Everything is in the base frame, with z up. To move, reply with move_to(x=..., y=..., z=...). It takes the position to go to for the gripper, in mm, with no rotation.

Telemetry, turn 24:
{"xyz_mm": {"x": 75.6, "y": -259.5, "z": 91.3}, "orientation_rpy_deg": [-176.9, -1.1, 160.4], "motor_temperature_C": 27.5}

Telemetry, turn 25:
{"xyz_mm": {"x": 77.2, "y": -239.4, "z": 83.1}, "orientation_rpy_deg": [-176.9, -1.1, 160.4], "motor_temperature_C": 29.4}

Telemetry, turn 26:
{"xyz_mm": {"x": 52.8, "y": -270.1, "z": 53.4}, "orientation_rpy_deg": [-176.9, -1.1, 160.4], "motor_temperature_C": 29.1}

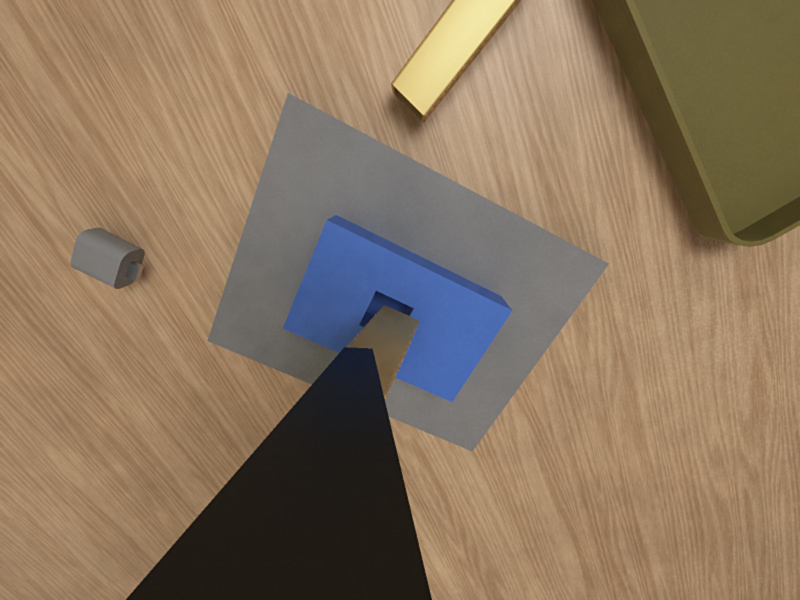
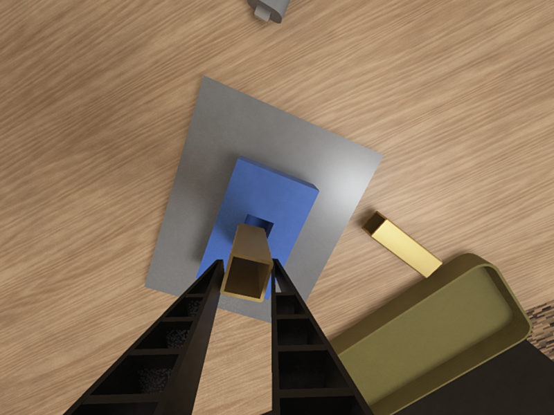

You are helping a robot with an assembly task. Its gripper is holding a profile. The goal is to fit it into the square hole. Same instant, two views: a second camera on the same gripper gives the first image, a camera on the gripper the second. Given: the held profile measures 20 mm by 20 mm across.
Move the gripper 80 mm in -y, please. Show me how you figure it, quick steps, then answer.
Now at {"x": 52.8, "y": -270.1, "z": 53.4}
Move by {"x": 0.0, "y": -80.0, "z": 0.0}
x: 52.8 + 0.0 = 52.8
y: -270.1 - 80.0 = -350.1
z: 53.4 + 0.0 = 53.4
So: move_to(x=52.8, y=-350.1, z=53.4)

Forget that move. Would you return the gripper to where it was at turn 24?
move_to(x=75.6, y=-259.5, z=91.3)
